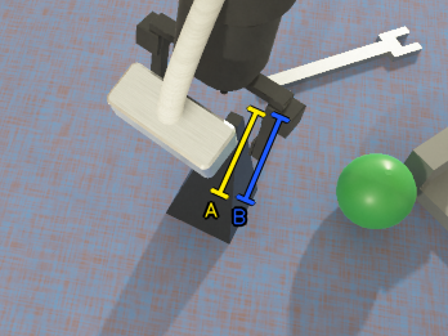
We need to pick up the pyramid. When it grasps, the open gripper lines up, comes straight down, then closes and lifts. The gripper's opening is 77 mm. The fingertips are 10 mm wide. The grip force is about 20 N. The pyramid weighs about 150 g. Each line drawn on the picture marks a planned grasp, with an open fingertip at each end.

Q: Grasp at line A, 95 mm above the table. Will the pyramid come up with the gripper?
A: Yes.
